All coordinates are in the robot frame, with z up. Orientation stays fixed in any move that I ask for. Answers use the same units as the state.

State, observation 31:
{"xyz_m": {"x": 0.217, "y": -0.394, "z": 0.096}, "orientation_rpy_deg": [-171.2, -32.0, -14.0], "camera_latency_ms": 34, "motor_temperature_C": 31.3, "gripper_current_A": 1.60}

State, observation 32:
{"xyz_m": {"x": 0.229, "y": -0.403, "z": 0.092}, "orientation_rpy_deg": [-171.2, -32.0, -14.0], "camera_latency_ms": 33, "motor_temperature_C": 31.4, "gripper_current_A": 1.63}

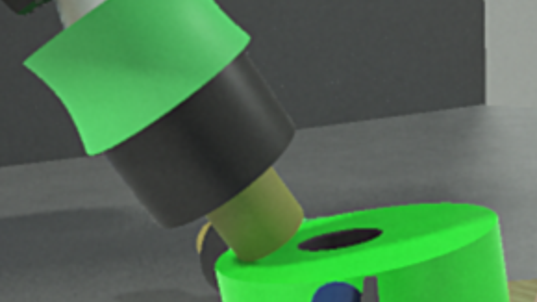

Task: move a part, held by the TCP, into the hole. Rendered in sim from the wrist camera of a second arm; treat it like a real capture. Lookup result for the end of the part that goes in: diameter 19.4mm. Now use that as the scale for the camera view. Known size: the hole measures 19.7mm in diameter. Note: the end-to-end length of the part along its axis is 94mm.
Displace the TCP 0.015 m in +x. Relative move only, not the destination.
{"x": 0.015, "y": 0.000, "z": 0.000}
